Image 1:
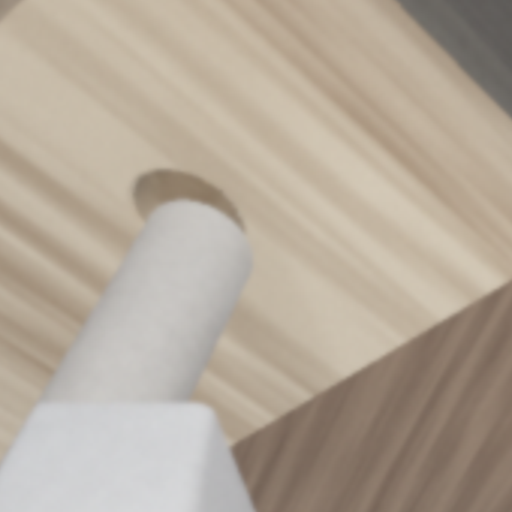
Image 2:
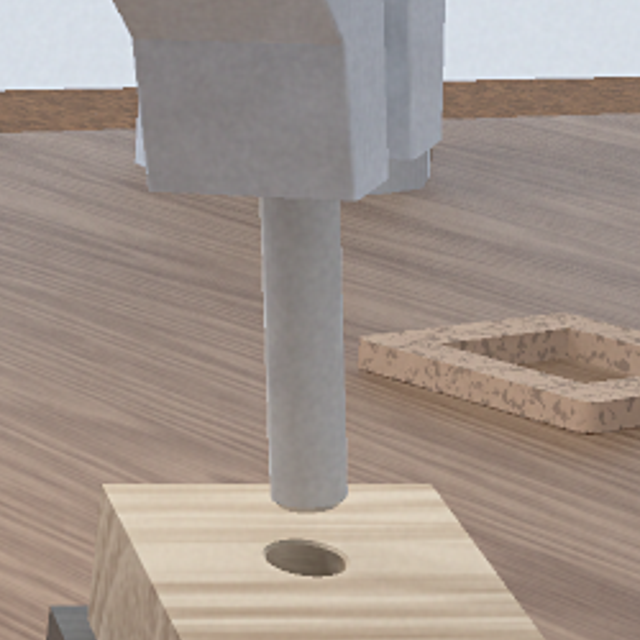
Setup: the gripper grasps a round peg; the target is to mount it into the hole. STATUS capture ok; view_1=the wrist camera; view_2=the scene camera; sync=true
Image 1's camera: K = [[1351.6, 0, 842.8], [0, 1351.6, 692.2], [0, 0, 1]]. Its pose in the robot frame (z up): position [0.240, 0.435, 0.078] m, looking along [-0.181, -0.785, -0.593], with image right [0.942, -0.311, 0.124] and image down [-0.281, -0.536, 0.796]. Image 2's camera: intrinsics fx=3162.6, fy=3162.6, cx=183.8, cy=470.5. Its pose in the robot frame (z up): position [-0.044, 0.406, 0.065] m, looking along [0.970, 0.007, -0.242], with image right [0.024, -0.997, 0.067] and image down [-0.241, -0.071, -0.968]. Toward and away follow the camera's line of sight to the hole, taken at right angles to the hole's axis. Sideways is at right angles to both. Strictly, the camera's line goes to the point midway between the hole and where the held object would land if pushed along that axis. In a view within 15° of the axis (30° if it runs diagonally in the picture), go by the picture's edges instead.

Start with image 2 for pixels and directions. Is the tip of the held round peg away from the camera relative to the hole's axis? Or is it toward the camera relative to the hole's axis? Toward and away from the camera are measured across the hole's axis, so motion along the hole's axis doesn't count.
Away
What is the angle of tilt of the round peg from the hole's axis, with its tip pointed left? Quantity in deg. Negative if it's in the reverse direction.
-9
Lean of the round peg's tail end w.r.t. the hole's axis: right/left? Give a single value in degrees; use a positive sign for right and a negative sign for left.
-9
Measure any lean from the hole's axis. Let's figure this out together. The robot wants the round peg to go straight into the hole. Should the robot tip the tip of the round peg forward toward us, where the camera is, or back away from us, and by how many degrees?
Back away from us, 4 degrees.
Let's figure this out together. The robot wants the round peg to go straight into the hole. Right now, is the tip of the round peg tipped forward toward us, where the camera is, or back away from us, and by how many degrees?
Forward toward us, 4 degrees.
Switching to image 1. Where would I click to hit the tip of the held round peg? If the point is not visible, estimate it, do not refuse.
(203, 241)
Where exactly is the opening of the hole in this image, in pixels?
(186, 215)
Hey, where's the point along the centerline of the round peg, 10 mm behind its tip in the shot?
(151, 337)
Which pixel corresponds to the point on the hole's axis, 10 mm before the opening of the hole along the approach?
(142, 329)
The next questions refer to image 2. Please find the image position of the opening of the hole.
(306, 557)
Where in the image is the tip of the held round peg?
(309, 503)
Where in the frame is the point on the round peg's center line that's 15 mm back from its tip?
(303, 318)
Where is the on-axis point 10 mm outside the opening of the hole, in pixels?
(322, 439)
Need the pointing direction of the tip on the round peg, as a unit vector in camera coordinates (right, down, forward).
[0.04, 0.95, 0.31]
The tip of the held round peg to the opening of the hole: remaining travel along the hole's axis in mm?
3.5 mm
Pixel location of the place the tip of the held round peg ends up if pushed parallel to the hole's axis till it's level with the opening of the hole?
(303, 544)
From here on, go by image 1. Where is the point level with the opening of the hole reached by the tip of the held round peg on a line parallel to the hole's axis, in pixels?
(217, 203)
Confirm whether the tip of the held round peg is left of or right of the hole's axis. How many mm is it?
1.3 mm right
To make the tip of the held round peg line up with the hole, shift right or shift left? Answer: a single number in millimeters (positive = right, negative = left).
-1.3
